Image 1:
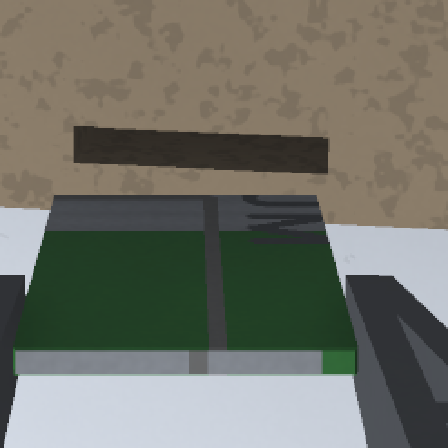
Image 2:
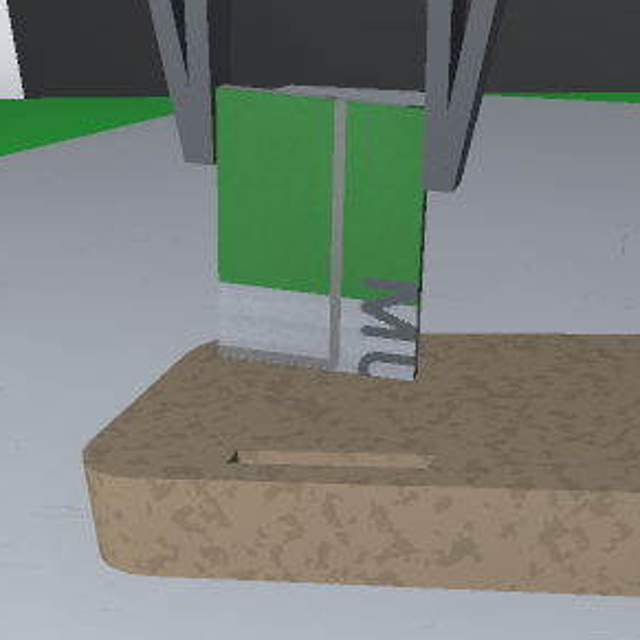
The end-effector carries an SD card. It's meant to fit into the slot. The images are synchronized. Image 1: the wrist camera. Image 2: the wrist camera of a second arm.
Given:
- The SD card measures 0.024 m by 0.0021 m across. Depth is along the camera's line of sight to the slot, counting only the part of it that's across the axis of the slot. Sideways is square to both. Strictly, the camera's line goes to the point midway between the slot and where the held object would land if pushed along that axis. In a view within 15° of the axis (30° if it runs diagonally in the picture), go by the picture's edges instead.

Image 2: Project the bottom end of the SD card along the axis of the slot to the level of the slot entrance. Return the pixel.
[328, 463]
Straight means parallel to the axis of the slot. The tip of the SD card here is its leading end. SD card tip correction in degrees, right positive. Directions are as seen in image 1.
7
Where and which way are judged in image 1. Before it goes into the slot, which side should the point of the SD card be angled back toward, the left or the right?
It should be angled back toward the right.
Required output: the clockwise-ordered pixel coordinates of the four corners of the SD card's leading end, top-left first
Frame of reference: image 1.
[54, 194], [316, 194], [316, 215], [54, 215]
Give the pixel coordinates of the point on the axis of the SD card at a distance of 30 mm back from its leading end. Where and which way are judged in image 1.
[185, 349]
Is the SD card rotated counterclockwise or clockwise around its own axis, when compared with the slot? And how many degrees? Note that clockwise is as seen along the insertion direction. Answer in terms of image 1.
0°
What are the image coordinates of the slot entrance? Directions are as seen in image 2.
[329, 459]
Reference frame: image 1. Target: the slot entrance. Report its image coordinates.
[199, 150]
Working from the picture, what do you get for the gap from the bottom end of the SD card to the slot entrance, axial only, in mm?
12.8 mm
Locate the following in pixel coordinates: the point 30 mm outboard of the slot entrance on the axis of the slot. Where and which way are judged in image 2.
[304, 223]
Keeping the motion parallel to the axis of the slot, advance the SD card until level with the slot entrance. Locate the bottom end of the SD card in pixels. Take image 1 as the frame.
[201, 162]
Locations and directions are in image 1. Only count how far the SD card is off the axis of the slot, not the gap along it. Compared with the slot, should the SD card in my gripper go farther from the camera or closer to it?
It should go closer to the camera.
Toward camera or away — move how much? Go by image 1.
1.2 mm toward the camera.
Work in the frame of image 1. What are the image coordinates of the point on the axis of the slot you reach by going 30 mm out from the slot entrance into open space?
[155, 260]
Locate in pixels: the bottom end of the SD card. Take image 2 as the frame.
[317, 366]
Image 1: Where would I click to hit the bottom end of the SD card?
[185, 205]
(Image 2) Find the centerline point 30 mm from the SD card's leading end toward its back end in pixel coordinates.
[323, 115]
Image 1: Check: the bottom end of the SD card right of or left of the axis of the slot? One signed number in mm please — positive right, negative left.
0.7
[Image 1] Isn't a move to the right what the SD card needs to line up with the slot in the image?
No
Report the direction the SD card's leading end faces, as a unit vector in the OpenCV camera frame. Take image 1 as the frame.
[0.00, -0.21, 0.98]
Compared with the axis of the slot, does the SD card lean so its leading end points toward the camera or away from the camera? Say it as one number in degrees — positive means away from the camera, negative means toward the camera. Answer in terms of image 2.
3
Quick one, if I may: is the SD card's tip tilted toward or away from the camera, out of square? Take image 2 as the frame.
Away
